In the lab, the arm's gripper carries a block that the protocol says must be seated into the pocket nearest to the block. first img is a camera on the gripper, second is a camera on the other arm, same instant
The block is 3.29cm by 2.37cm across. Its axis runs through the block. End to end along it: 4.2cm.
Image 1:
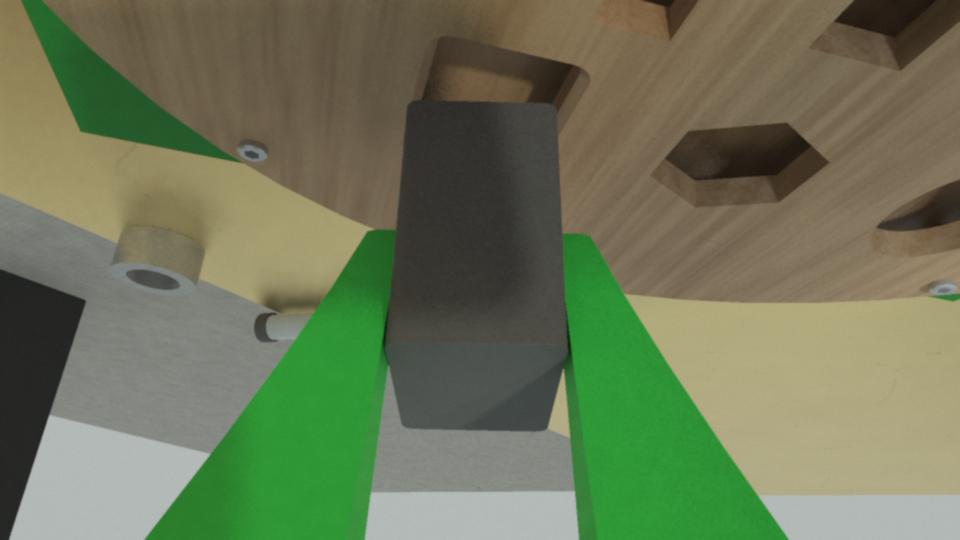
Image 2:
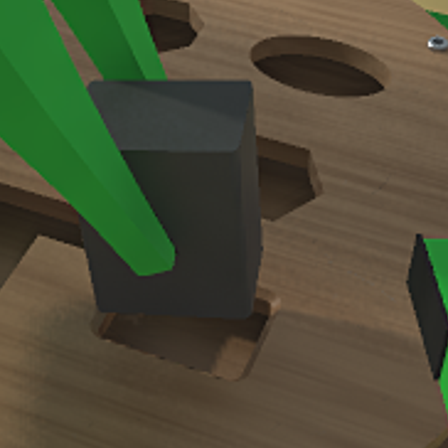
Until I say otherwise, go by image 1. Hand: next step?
Tilt the block's rear end 4° to the left and 8° further from the camera, pivoting on its leading end. Twist it 13° clockwise, as seen from its rear end. Shift the block 0.0013 m further from the camera. Then slide it straight in.
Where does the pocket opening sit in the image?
(488, 115)
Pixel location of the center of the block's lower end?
(480, 168)
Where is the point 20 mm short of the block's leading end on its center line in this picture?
(478, 265)
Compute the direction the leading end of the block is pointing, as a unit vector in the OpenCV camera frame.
[0.02, -0.85, 0.52]
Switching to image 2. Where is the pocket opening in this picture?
(186, 313)
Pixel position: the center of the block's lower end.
(181, 277)
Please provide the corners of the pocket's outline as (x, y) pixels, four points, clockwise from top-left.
(139, 255), (276, 298), (238, 378), (94, 329)
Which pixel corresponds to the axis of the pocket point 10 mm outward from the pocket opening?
(187, 283)
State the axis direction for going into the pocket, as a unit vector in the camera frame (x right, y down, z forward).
[0.00, 0.67, 0.74]
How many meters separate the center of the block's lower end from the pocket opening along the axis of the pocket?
0.0121 m
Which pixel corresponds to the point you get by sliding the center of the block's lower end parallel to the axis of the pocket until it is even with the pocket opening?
(180, 313)
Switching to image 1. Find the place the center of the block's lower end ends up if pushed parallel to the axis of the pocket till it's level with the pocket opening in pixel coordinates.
(486, 110)
